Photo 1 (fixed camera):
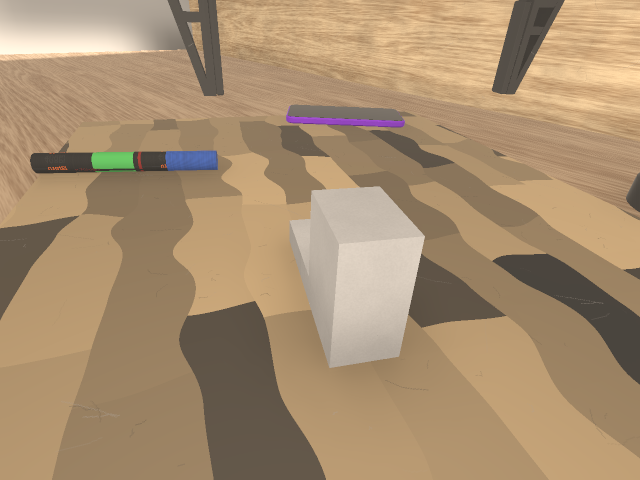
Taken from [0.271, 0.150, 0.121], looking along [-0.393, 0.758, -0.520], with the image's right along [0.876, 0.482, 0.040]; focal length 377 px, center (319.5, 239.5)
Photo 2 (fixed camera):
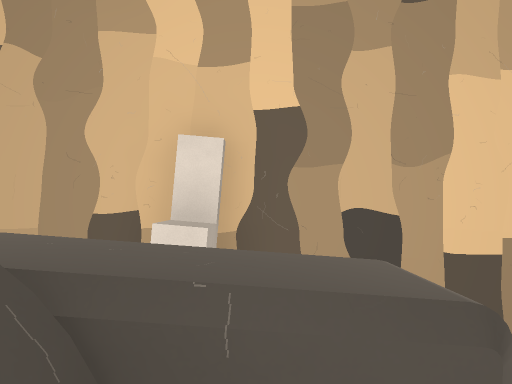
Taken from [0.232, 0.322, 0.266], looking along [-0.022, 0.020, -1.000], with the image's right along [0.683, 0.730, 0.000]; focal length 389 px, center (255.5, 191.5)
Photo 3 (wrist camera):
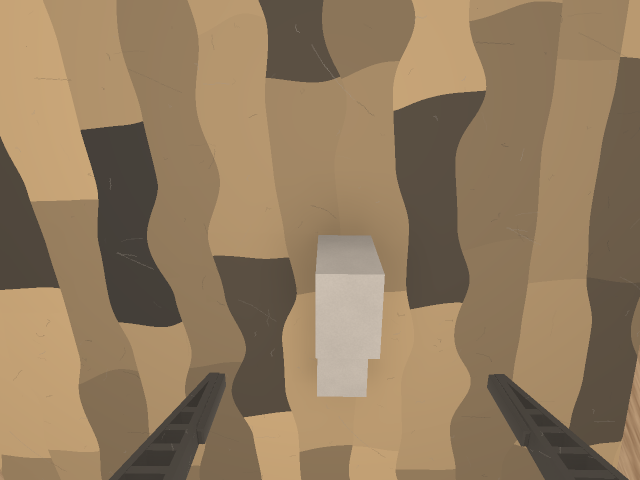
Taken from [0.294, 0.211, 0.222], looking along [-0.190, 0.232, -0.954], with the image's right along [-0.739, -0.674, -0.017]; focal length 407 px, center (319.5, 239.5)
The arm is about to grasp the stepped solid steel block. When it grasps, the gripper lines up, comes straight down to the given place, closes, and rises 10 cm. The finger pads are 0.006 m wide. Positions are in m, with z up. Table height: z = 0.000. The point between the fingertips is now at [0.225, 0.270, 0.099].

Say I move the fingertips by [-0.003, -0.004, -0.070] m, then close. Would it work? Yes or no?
Yes
